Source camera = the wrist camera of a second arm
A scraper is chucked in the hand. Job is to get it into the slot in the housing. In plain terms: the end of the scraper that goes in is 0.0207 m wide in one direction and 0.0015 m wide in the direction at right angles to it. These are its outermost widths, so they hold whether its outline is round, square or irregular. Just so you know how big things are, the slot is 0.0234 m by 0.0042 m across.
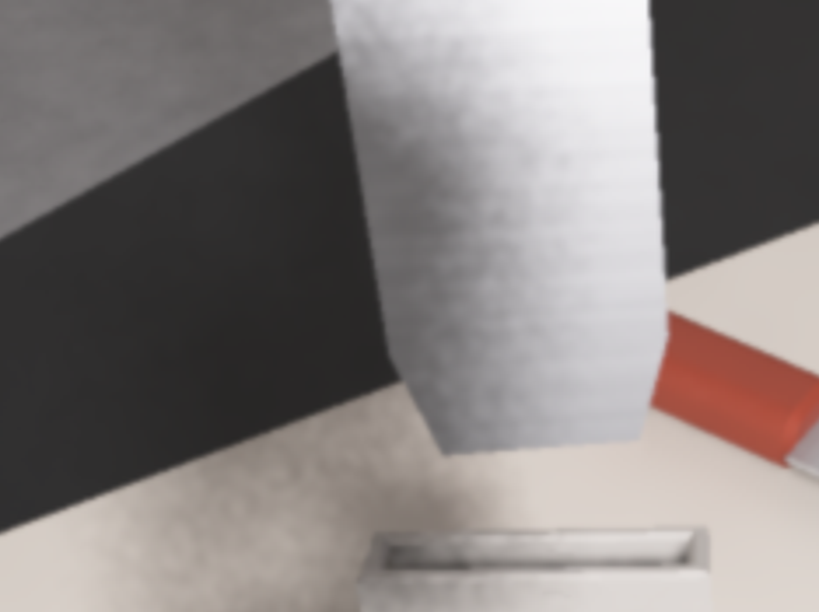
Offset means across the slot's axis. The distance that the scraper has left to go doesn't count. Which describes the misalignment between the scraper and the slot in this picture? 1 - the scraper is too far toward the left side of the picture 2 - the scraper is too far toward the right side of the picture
2
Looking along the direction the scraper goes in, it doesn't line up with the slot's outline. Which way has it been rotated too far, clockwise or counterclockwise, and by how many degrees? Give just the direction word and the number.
counterclockwise 5.8
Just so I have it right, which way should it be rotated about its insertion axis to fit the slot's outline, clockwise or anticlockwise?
Clockwise
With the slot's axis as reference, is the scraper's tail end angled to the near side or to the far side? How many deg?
Far side, 7.7 degrees
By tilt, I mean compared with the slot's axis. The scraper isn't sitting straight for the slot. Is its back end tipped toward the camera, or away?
Away
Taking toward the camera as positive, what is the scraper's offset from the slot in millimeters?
-5.9 mm
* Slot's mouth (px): (536, 550)
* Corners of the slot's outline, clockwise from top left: (389, 540), (688, 534), (688, 562), (380, 567)
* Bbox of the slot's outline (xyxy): [380, 534, 688, 567]
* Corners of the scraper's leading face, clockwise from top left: (442, 453), (638, 437), (639, 440), (442, 456)
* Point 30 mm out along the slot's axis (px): (494, 139)
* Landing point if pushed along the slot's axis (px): (547, 512)
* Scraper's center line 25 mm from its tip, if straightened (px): (508, 101)
